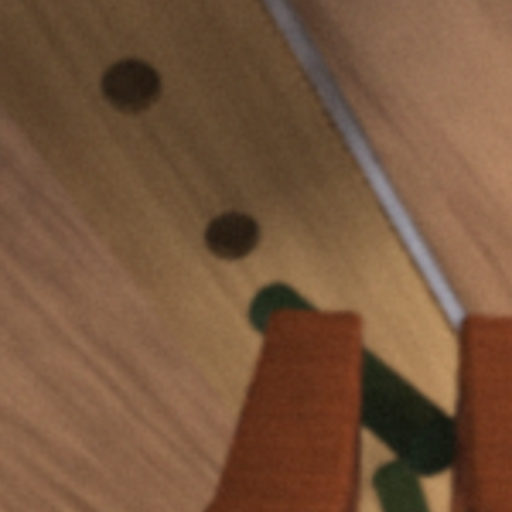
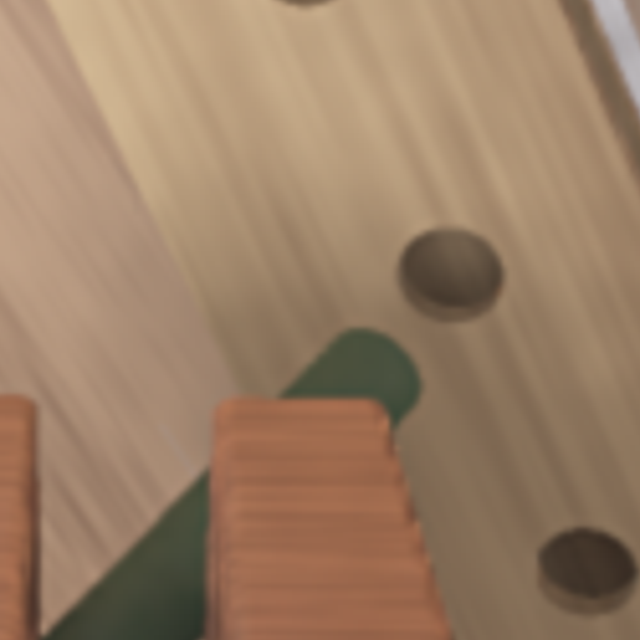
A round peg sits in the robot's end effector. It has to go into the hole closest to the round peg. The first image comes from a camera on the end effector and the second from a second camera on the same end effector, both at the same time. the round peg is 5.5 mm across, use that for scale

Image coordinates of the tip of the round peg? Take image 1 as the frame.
x=273, y=308

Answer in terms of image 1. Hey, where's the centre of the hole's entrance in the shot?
x=232, y=236

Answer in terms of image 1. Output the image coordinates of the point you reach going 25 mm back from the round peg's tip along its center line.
x=412, y=426

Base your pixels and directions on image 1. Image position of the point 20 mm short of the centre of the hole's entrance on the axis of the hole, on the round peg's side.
x=256, y=353

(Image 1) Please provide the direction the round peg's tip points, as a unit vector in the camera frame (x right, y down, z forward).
[-0.47, -0.37, 0.80]

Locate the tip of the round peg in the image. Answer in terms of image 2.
x=374, y=373

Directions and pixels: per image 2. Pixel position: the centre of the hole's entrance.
x=450, y=275

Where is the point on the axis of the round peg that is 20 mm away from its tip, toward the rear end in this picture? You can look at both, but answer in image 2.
x=171, y=586

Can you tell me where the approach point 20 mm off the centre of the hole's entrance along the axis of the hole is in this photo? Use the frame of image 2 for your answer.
x=404, y=445

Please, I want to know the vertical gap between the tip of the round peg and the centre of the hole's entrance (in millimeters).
13 mm

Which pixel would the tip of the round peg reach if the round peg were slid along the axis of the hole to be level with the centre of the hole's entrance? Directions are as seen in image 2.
x=406, y=268

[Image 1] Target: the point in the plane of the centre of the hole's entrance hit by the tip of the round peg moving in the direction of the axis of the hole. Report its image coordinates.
x=256, y=235

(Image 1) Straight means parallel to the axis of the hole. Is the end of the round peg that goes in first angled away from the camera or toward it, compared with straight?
away

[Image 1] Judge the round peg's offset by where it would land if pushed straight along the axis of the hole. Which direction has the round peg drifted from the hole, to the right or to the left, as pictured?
It has drifted to the right.

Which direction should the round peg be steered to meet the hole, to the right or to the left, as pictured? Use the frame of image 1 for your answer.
It should be steered to the left.

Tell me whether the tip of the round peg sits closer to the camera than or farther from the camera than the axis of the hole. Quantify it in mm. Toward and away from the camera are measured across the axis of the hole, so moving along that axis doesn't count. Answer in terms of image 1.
0 mm

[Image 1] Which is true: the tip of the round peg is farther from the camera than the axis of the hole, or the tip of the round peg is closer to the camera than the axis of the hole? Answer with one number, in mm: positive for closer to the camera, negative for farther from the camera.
0

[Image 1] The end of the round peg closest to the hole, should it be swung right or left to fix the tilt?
It should be swung right.

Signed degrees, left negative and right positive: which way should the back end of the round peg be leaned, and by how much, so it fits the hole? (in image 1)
-21.1°

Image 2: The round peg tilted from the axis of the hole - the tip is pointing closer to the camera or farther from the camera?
closer

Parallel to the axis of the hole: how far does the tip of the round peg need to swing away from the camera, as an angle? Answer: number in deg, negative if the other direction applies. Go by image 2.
12.2
